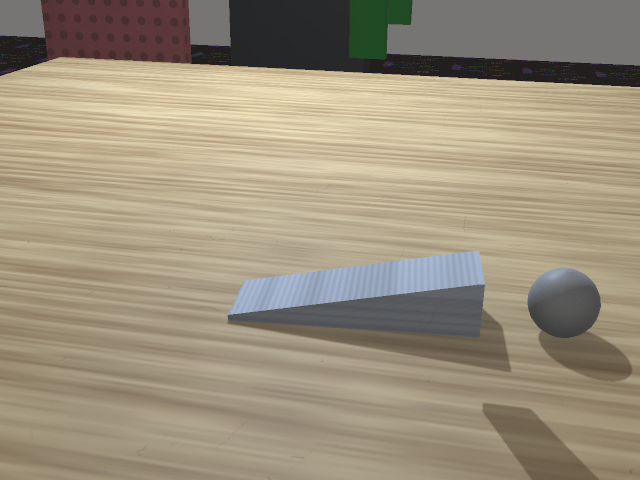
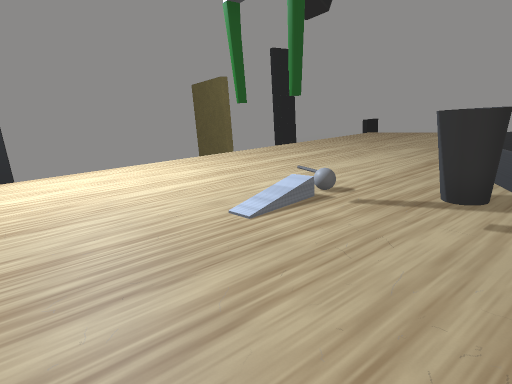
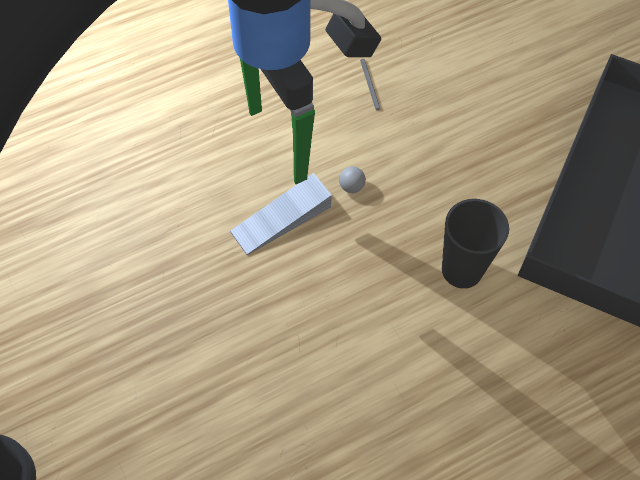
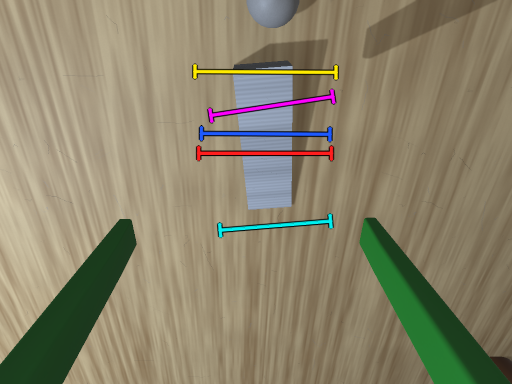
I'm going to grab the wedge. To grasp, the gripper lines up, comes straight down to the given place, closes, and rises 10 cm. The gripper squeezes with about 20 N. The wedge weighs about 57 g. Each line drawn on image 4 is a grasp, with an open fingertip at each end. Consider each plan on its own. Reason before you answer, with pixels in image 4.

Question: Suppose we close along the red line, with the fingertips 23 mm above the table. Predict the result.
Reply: Open fingertips: (198, 153) and (331, 153)
Way in: clear.
Between the pads: nothing. They close 6 mm short of it.
Answer: The fingers miss it, and close on air.

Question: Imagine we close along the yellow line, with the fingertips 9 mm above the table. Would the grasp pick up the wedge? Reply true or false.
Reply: Open fingertips: (194, 71) and (336, 72)
Way in: clear.
The fingers overlap it by 18 mm from their tips.
Width at the pads: 36 mm
Once gripped, the pads press on it head-on.
Weight: about 57 g
Center of mass: (265, 126), 39 mm horizontally from the middle of where it's gripped
The pads can hold that.
Answer: true

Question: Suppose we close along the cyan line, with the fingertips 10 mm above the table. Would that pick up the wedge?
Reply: Open fingertips: (220, 230) and (330, 221)
Way in: clear.
Between the pads: nothing. They close 41 mm to the side of it.
Answer: No
